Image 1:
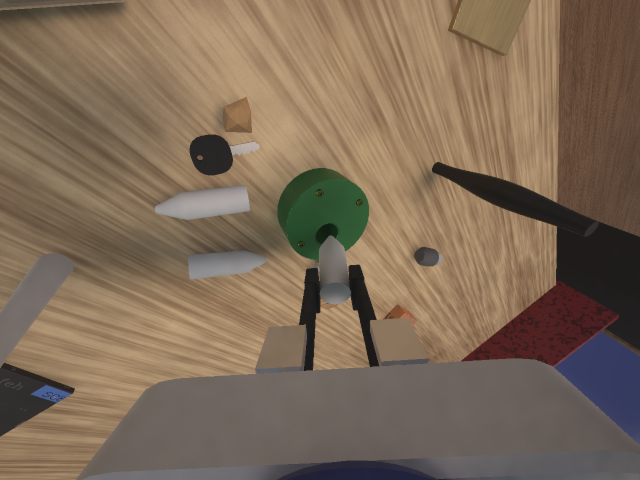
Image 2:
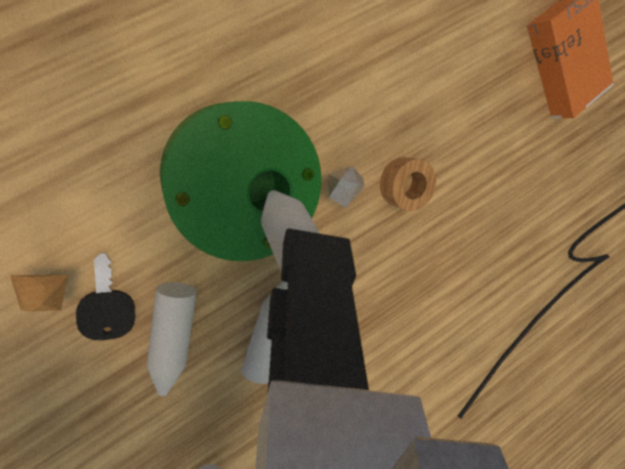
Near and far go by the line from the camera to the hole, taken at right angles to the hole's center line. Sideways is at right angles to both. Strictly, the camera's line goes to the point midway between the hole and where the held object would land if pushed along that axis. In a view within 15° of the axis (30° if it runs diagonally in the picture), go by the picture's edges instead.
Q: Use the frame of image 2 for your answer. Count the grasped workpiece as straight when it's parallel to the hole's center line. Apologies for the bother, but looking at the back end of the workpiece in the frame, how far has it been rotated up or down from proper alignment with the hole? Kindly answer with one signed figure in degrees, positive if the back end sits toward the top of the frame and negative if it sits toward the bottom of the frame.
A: -21.1°

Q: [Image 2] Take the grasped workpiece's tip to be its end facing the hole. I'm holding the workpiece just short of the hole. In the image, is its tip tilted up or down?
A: Up

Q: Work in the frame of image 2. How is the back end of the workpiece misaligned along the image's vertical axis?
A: Tilted down

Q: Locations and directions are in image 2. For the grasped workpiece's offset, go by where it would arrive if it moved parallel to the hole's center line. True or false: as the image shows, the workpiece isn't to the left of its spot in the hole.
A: False

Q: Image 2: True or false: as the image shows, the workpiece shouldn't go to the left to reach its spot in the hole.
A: True

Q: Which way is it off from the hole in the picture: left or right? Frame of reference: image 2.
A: Left
